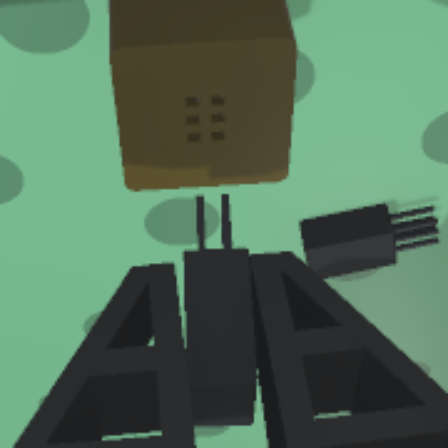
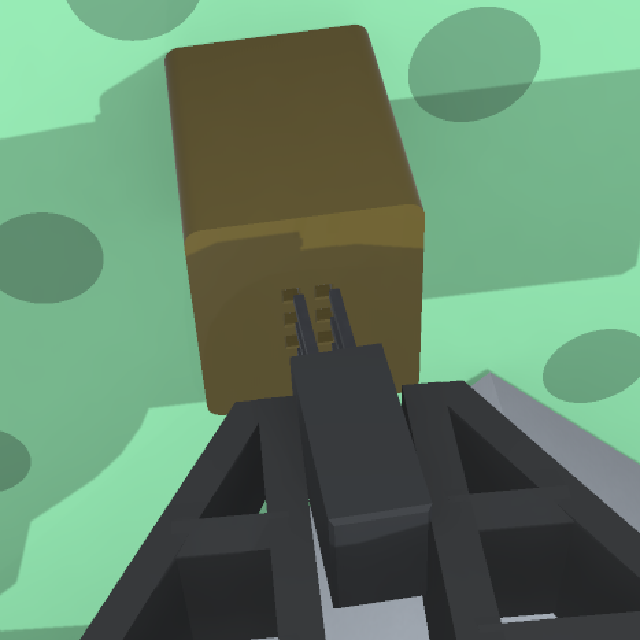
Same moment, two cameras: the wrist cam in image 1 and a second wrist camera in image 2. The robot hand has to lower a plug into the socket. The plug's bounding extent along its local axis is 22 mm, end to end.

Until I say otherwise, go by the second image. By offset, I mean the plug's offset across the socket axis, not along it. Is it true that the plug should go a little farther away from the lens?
Yes
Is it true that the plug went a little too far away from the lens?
No
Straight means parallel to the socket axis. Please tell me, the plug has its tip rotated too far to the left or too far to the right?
Too far to the left.
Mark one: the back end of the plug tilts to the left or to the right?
right
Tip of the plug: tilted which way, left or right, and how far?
2° to the left
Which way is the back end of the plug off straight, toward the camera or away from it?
Toward the camera, by 2°.
